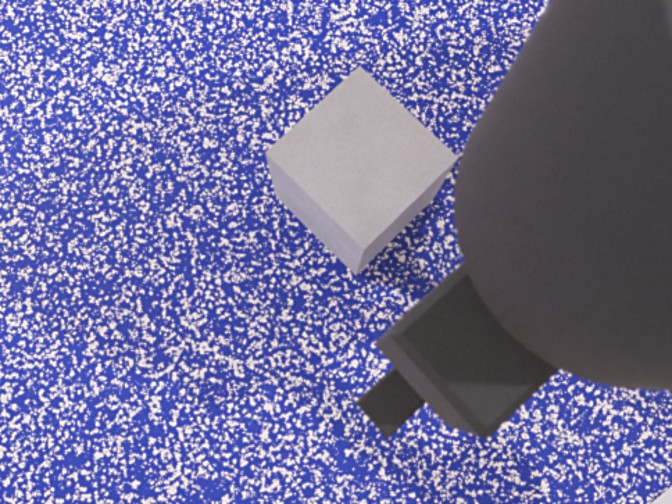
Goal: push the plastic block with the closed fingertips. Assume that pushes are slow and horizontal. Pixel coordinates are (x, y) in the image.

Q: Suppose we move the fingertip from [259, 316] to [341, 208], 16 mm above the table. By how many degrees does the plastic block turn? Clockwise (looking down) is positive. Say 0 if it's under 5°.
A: 0
